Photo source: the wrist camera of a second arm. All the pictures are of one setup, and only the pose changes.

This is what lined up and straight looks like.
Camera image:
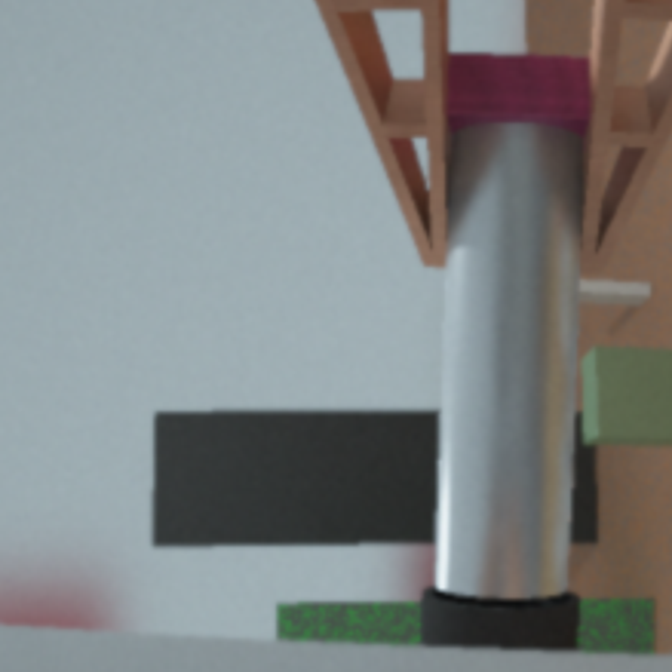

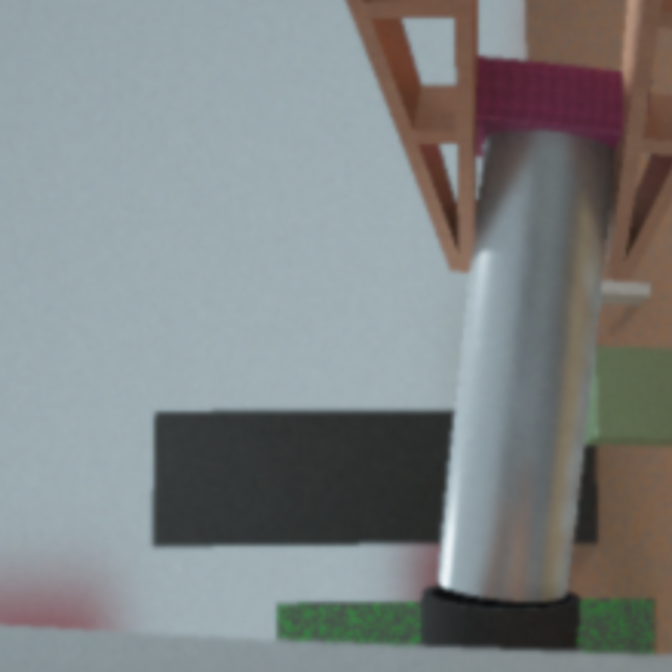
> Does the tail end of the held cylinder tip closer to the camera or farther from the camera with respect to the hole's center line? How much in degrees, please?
closer, 2°
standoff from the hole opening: 1 mm
